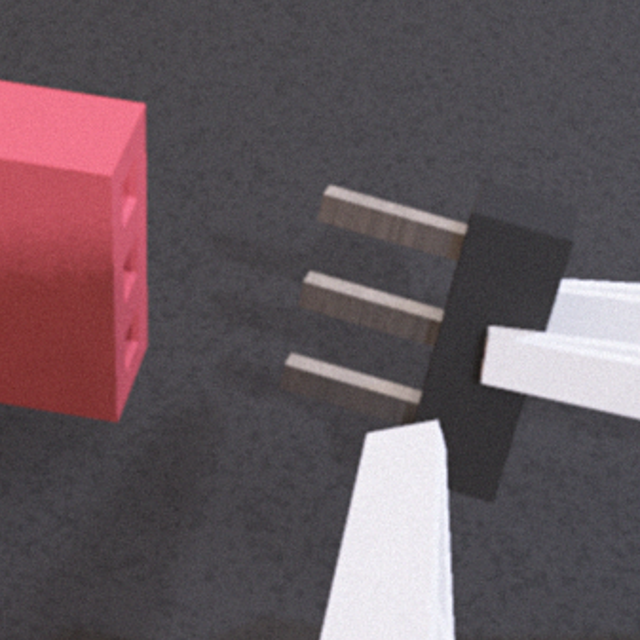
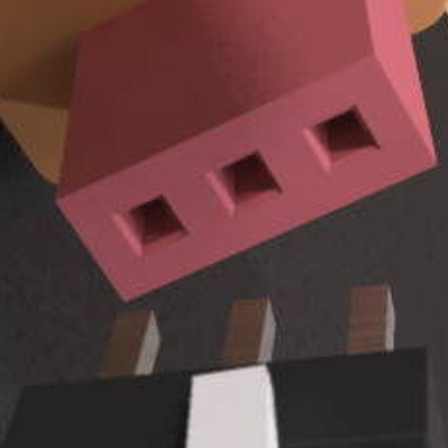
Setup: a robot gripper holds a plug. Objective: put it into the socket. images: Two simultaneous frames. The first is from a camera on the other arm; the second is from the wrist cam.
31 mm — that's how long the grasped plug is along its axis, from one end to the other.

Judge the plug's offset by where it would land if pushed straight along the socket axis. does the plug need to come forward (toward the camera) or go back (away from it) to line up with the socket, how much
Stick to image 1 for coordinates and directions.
forward, 1.3 mm

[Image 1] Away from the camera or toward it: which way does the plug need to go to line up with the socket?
toward

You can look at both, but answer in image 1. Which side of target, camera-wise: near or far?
Far.

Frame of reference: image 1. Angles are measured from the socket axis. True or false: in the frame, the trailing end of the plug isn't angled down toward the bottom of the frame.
False

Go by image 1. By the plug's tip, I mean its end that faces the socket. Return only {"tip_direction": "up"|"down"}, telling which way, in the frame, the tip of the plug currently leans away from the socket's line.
{"tip_direction": "up"}

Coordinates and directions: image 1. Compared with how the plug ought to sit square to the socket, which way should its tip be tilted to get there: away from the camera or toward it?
Toward it

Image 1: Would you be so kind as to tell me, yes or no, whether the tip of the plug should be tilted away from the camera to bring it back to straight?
No

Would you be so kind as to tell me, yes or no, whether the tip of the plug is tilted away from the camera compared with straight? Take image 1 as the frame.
Yes

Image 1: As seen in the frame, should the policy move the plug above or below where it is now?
Below
